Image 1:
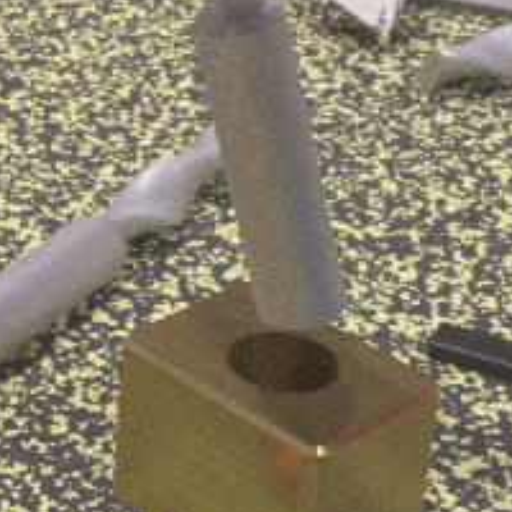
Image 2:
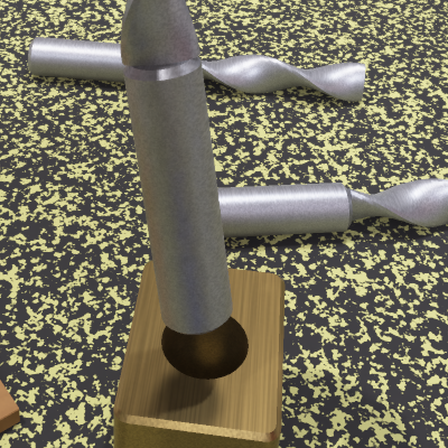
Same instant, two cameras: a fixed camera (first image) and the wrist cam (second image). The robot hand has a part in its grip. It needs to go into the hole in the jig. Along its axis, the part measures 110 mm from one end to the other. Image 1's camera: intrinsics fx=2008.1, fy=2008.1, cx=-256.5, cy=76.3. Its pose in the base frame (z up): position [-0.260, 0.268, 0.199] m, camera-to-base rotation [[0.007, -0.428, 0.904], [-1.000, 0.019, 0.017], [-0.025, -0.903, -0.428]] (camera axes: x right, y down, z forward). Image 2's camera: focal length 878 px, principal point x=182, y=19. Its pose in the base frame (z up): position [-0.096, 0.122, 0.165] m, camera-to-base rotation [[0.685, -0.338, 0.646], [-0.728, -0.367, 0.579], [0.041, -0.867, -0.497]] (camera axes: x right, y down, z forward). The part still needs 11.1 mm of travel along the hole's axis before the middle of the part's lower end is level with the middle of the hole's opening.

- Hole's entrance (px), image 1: x=283, y=361
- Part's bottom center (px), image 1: x=304, y=312
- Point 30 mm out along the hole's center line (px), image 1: x=302, y=185
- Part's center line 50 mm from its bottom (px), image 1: x=234, y=5
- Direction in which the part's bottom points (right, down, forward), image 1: [0.29, 0.88, 0.37]
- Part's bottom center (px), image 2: x=197, y=316
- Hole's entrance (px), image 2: x=204, y=342
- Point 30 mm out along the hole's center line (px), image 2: x=214, y=223
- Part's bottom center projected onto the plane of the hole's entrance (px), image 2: x=194, y=358
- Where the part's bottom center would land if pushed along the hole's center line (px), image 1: x=297, y=377

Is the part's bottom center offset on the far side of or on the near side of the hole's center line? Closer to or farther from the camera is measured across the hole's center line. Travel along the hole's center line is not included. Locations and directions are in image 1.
Near side

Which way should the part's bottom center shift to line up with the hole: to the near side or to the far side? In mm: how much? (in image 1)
Far side, 3.6 mm

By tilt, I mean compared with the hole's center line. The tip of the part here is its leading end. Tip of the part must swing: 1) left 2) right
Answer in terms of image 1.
1

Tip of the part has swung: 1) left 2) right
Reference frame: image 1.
2
